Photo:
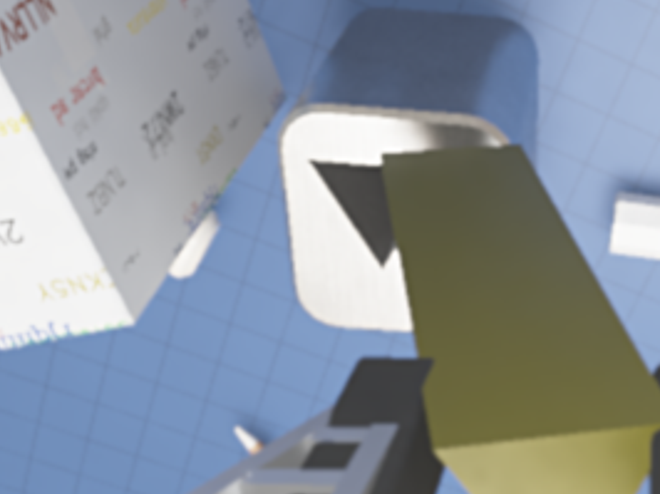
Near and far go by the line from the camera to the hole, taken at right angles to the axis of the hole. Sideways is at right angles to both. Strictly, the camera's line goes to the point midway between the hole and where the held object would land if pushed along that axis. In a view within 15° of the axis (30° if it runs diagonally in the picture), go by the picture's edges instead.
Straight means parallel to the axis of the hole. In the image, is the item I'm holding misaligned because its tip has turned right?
No

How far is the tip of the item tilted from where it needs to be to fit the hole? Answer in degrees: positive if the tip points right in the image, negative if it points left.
-9°

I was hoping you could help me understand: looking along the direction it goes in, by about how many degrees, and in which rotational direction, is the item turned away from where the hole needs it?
4° counterclockwise

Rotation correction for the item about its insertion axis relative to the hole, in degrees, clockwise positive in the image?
+4

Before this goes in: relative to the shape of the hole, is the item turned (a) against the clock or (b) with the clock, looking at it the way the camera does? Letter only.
a

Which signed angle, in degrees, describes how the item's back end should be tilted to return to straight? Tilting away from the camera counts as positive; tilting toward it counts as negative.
+12°

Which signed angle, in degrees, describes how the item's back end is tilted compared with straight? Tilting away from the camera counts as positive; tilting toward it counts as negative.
-12°

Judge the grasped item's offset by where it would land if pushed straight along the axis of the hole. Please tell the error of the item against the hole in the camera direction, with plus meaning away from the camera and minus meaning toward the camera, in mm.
-13 mm

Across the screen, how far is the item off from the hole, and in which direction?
11 mm to the right

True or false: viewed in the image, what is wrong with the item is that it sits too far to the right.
True

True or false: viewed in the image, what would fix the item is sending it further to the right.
False
